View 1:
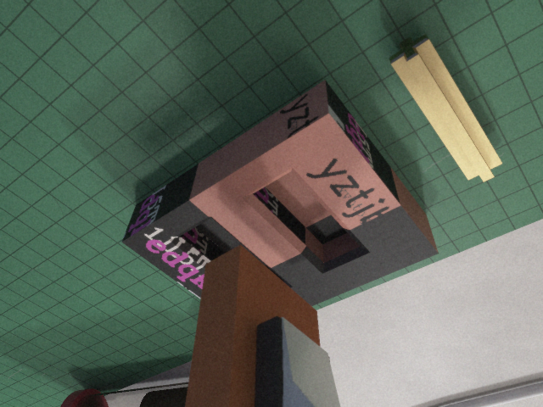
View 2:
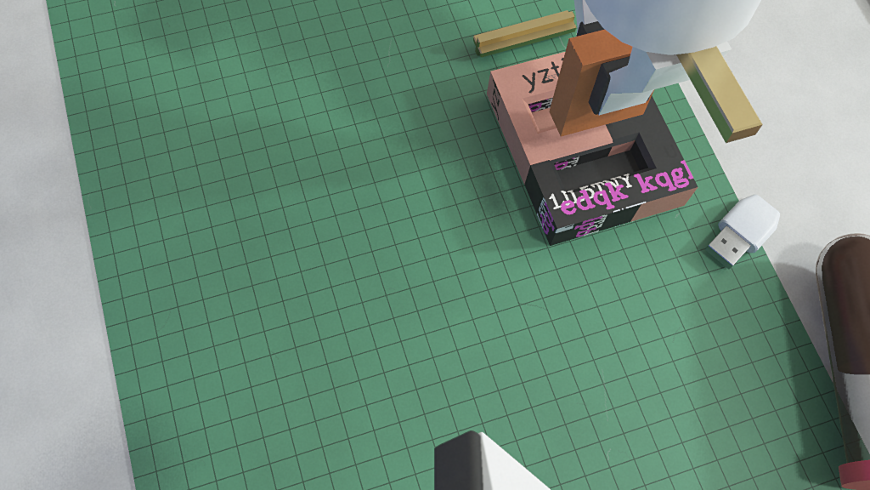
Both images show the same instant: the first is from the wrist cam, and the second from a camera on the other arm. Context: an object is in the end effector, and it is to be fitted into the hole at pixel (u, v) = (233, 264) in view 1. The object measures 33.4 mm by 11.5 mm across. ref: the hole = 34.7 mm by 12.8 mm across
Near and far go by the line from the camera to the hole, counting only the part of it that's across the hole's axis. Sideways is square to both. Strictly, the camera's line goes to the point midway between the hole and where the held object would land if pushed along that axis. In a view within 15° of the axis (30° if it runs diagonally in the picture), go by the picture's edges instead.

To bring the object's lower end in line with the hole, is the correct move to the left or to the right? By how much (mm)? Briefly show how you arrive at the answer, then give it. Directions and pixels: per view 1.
Leading end at (264, 288), hole at (233, 264)
Gap along the axis ≈ 15.6 mm
Pushed straight in, it lands at (266, 245)
Its miss has a component of 31.3 px to the right
Scale that way ≈ 3.34 px/mm
Offset = 31.3 / 3.34 = 9.4 mm
So: left, 9.4 mm

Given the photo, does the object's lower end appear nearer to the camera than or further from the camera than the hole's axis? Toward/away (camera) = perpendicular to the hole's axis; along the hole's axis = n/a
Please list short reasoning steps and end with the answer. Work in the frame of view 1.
View 1: leading end at (264, 288), hole at (233, 264)
View 2: leading end at (596, 113), hole at (602, 163)
Let g be the gap along the axis, d the offset away from view 1's camera, and s the offset to the right in view 1
s ≈ 9.4 mm
In view 1 it looks 5.3 mm out along the axis: 0.76 g + 0.65 d - 0.03 s = 5.3
In view 2 it looks -10.0 mm across the axis (right is positive): 1.0 d - 0.03 s = -10.0
Solving: g = 15.7 mm, d = -9.7 mm
So: nearer

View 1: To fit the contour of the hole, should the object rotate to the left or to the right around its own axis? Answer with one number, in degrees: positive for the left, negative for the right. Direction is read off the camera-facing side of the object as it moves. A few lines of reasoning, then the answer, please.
Across its leading end, its midline runs from (247, 296) to (281, 279)
Matched to the hole, that would run from (247, 296) to (281, 279)
So it's rolled about 0°
So: 0

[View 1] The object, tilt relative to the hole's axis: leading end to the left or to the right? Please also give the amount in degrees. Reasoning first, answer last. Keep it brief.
Leading end at (264, 288)
10 mm back along its center line: (263, 319)
If it were straight, that would be at (262, 320)
The difference has a component of 1.4 px to the right
At about 3.97 px/mm, that's 1.4 / 3.97 = 0.4 mm
Its back end leans asin(0.4 / 10) = 2° that way, so its leading end points to the left
So: left, 2°

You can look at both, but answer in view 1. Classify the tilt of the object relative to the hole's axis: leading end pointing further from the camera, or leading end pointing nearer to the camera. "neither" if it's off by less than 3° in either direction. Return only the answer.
neither

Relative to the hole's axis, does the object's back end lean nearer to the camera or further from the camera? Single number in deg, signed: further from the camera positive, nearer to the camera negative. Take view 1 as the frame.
-2

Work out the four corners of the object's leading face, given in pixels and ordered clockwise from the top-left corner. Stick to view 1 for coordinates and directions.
(205, 263), (240, 244), (317, 310), (284, 325)

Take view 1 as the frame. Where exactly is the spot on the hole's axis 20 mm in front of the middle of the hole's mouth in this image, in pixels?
(226, 320)

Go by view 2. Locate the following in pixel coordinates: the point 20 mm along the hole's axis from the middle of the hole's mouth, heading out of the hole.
(614, 136)

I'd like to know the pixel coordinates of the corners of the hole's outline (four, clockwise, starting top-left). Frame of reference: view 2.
(554, 160), (636, 137), (649, 165), (567, 189)

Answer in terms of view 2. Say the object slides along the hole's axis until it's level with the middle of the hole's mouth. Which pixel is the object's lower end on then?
(587, 134)

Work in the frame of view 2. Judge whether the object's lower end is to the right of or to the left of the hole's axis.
left

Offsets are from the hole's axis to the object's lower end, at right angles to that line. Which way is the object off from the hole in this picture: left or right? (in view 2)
left
